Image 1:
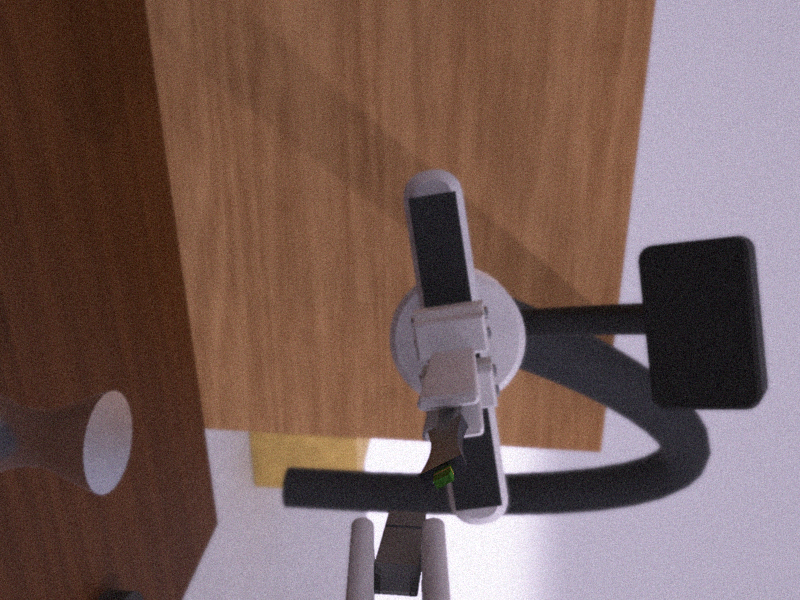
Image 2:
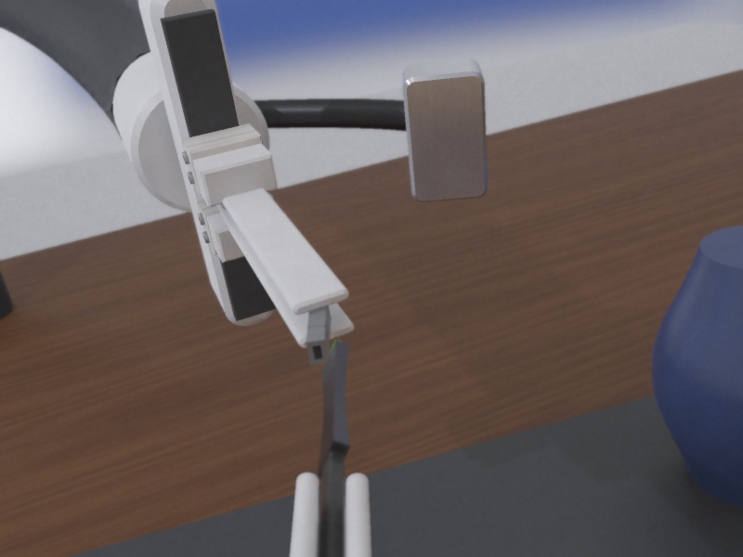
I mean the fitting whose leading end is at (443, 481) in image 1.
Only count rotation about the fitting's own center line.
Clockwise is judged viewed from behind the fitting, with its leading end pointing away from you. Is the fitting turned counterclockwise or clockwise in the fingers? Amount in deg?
clockwise, 19 degrees
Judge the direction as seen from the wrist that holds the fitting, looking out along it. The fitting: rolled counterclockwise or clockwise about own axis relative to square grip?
clockwise
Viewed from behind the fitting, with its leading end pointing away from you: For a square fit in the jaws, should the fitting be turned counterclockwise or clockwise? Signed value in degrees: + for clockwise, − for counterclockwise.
-19
